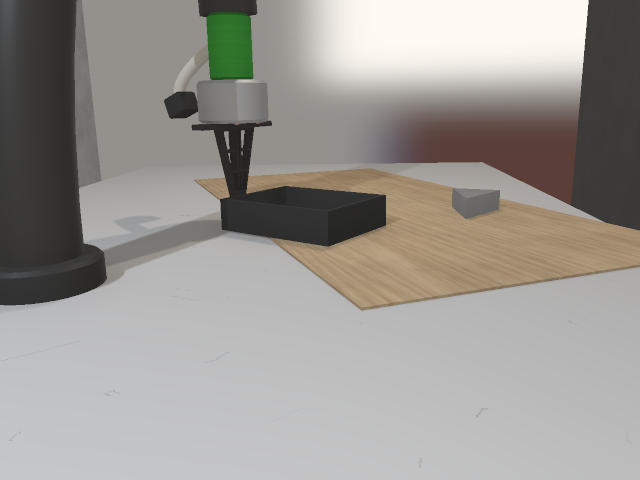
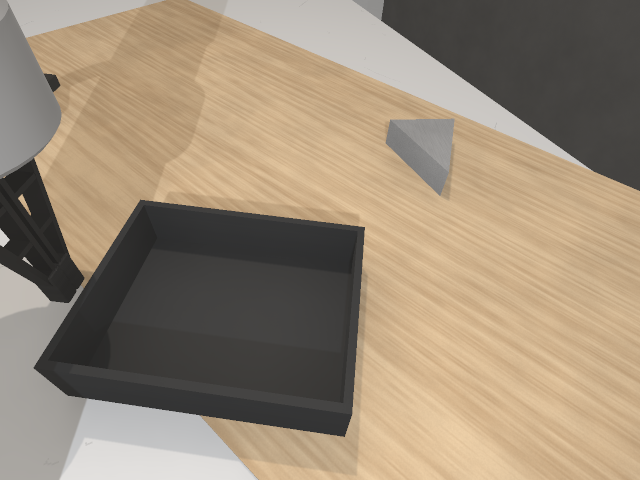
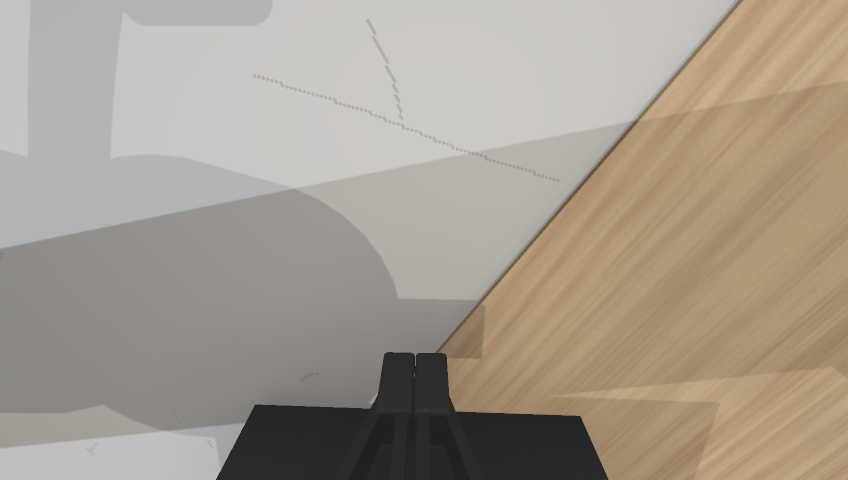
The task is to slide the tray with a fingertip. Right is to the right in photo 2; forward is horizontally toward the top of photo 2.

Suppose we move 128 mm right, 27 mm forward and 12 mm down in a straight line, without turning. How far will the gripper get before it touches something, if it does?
About 21 mm
